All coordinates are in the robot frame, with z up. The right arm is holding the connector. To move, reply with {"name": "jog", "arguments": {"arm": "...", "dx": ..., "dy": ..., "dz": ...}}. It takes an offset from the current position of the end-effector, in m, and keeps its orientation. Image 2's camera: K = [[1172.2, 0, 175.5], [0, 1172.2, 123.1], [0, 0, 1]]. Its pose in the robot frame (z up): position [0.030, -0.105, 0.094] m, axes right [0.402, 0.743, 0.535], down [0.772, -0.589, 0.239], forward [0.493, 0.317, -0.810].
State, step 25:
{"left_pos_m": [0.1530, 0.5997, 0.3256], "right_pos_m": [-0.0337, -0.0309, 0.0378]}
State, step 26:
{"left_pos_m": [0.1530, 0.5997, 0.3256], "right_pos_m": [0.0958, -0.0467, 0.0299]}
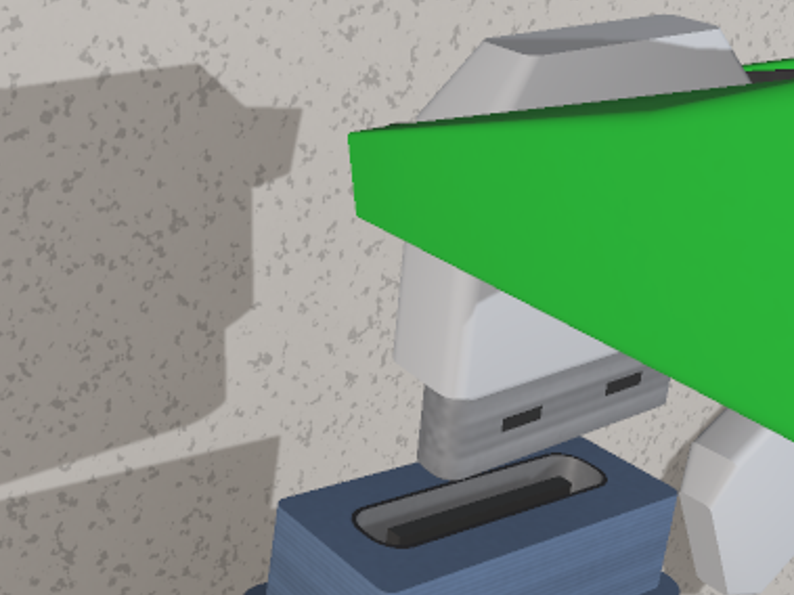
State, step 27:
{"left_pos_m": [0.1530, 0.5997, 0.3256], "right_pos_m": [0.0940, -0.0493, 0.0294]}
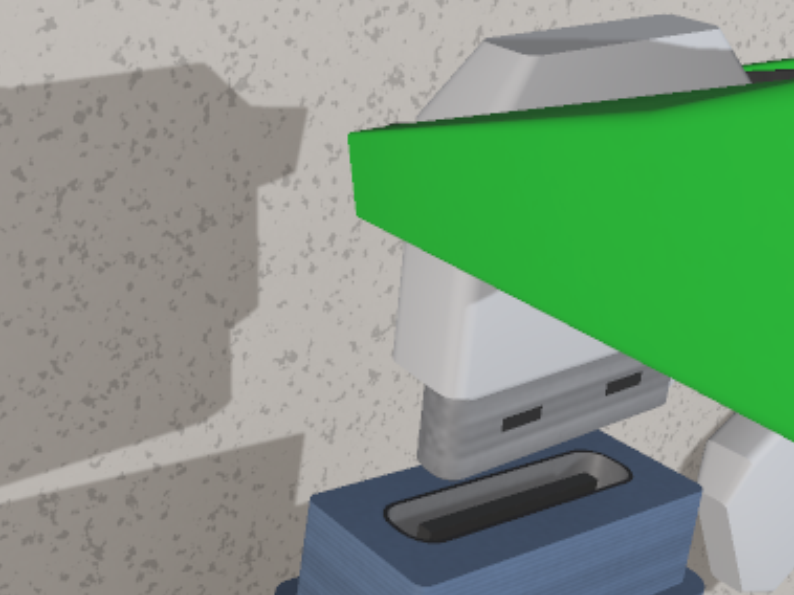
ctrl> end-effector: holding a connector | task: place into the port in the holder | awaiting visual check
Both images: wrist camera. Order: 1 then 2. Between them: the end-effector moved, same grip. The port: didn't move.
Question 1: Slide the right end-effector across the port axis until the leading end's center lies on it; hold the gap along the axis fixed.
{"name": "jog", "arguments": {"arm": "right", "dx": -0.0002, "dy": -0.0004, "dz": -0.0019}}
